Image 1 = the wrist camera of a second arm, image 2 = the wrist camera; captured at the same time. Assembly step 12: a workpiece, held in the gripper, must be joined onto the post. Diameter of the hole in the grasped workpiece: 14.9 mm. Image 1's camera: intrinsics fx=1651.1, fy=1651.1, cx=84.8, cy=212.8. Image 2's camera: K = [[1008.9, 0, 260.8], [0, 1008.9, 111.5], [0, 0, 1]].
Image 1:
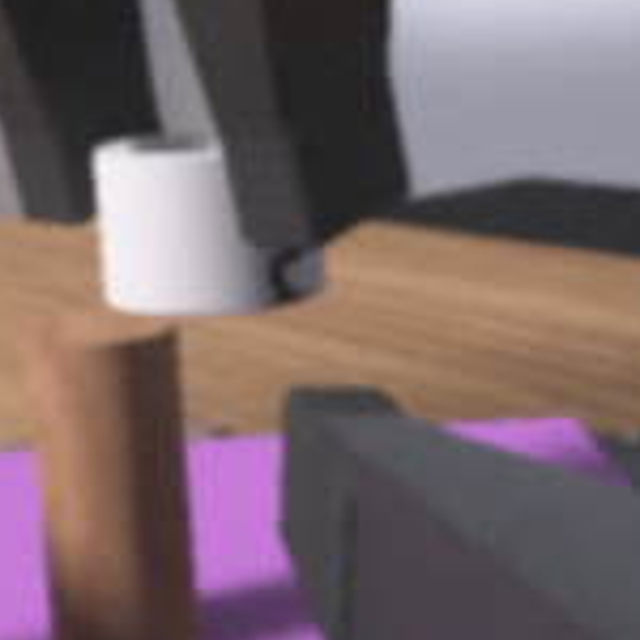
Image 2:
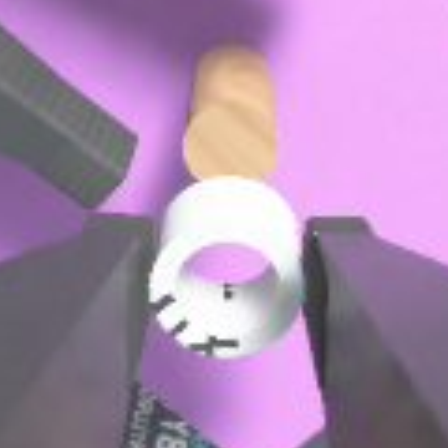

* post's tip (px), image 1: [100, 325]
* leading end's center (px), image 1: [216, 292]
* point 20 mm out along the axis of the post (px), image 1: [82, 106]
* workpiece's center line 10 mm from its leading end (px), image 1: [209, 190]
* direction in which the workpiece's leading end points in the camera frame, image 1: [0.08, 0.99, 0.15]
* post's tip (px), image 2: [230, 148]
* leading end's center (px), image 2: [228, 240]
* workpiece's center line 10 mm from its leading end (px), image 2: [228, 273]
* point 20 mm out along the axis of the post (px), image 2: [230, 207]
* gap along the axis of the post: 0.2 mm
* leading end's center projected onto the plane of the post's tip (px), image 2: [228, 240]
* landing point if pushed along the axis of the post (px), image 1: [216, 294]

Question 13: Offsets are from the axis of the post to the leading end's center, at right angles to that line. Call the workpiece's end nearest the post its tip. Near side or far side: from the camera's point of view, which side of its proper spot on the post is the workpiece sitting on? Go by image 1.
Far side

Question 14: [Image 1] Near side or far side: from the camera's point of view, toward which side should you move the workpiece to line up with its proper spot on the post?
Near side

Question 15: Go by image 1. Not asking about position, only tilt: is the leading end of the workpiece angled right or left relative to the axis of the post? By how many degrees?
0.1 degrees left

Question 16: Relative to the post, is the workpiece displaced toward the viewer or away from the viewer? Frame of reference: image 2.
Away from the viewer

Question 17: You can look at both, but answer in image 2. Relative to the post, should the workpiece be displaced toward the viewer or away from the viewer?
Toward the viewer
